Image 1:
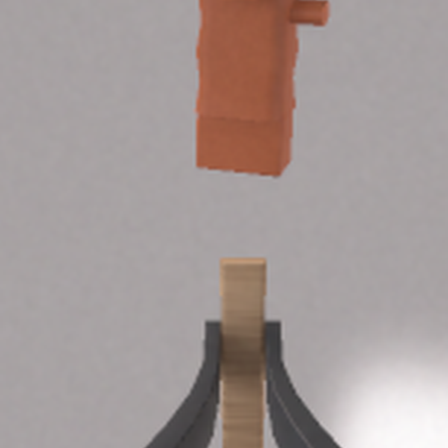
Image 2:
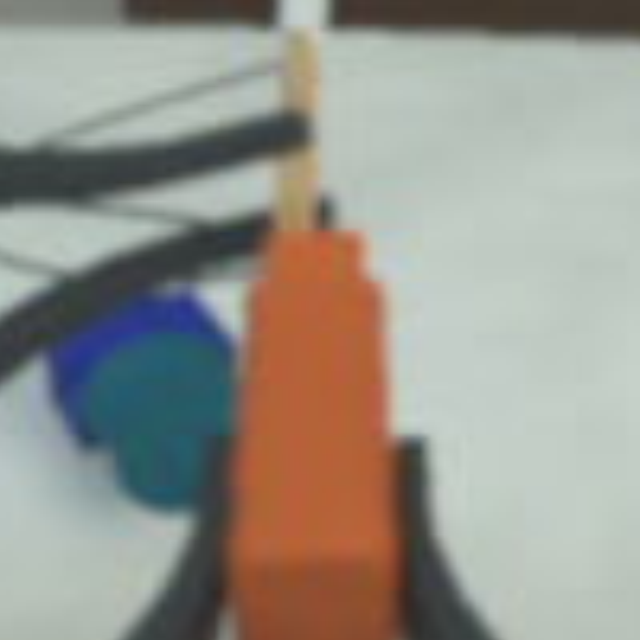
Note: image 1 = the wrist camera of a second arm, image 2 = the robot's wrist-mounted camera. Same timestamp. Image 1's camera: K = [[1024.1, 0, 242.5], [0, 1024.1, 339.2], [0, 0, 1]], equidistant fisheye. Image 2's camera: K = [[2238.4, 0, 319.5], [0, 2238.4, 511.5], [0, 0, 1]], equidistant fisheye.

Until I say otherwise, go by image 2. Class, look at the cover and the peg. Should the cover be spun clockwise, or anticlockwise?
anticlockwise

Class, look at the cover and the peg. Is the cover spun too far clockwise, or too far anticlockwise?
clockwise

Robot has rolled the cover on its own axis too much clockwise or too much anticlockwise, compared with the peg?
clockwise

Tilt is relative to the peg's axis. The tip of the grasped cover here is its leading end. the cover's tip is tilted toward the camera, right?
yes

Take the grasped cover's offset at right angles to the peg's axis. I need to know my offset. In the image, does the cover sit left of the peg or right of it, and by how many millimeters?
Right of it, 2.7 mm

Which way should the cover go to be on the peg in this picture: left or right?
left

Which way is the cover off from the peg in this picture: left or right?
right
